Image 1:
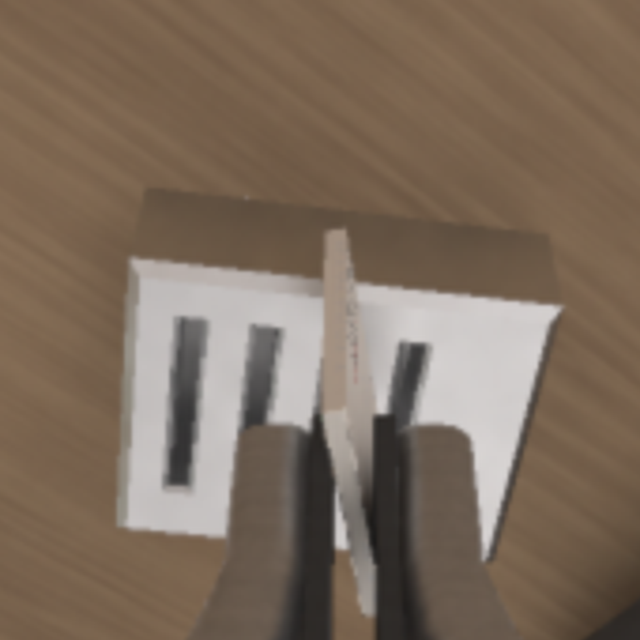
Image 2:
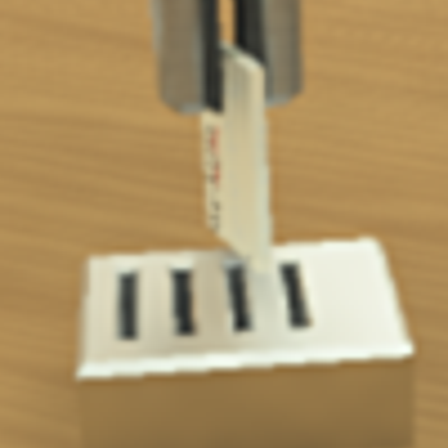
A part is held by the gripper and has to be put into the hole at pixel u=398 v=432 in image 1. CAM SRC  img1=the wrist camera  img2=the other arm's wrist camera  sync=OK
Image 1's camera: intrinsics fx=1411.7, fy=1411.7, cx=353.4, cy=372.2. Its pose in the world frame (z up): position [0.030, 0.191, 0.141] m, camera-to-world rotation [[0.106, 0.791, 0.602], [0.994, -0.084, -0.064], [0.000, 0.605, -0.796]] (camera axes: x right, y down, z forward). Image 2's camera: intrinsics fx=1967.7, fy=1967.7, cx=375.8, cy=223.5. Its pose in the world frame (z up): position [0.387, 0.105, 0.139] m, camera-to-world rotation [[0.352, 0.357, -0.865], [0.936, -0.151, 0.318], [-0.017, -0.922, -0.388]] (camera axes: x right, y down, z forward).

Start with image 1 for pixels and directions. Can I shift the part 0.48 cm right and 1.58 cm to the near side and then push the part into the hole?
Not yet. That move goes the wrong way. Tilt the part's rear end 3° to the far side, pivoting on its leading end. Twist it 16° clockwise, as seen from its rear end. Shift the part 0.48 cm right and 1.58 cm to the far side. Then guide it straight in.

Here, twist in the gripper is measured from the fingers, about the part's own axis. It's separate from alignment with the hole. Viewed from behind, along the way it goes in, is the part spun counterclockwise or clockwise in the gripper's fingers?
counterclockwise

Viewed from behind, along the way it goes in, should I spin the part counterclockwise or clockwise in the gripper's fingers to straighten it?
clockwise
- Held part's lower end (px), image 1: (353, 326)
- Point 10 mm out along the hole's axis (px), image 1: (400, 490)
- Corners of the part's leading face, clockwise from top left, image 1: (325, 230), (345, 227), (378, 414), (360, 416)
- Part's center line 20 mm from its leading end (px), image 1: (354, 438)
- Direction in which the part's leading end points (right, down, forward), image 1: [0.00, -0.56, 0.83]
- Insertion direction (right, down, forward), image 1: [0.00, -0.61, 0.80]
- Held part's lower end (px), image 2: (239, 248)
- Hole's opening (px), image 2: (293, 291)
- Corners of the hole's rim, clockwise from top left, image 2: (279, 258), (295, 257), (309, 325), (291, 327)
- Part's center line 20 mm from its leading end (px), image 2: (232, 124)
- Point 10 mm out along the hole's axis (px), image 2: (291, 229)
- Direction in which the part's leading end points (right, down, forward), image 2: [0.02, 0.94, 0.34]
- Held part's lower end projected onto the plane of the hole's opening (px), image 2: (239, 254)
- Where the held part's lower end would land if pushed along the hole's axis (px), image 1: (353, 320)

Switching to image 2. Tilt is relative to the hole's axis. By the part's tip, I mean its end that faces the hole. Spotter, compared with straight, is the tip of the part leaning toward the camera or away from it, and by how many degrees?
Toward the camera, 3°

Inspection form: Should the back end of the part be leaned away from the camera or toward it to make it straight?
The back end should be leaned 3° toward the camera.
